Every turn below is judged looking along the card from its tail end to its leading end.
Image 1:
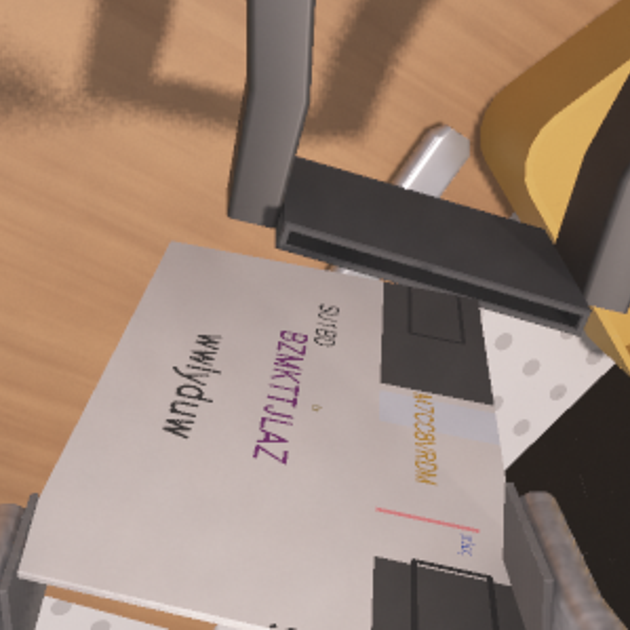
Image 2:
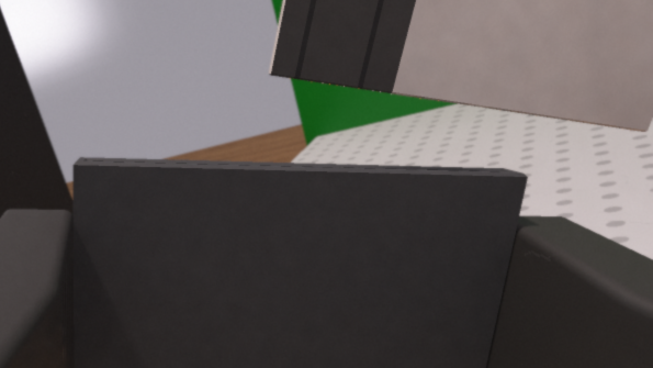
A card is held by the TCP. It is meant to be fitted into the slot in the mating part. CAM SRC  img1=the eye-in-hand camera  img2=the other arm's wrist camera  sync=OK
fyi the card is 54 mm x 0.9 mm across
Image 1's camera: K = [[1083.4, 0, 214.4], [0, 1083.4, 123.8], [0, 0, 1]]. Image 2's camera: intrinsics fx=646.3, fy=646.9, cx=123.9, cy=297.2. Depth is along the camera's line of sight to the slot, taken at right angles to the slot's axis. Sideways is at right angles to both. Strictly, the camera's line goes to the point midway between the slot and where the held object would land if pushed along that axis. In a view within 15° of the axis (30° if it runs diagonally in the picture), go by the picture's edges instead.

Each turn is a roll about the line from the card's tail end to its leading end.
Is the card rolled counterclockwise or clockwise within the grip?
clockwise
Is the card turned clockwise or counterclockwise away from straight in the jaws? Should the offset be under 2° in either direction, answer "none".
clockwise
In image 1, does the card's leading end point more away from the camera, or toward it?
away
